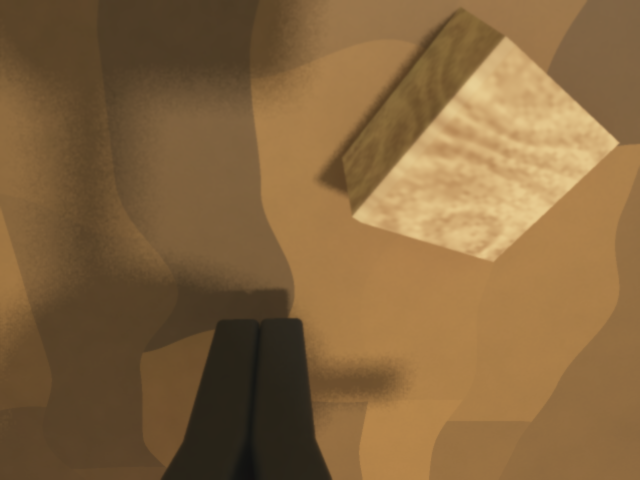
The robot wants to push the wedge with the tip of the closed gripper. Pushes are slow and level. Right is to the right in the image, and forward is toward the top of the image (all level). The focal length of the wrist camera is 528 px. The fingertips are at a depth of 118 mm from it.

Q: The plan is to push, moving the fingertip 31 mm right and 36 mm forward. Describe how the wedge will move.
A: It slides along with almost no turn.

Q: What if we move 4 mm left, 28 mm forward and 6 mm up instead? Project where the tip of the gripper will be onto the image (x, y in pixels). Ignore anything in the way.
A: [230, 274]

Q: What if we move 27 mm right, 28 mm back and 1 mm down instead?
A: [376, 431]

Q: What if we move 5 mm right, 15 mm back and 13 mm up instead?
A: [288, 451]
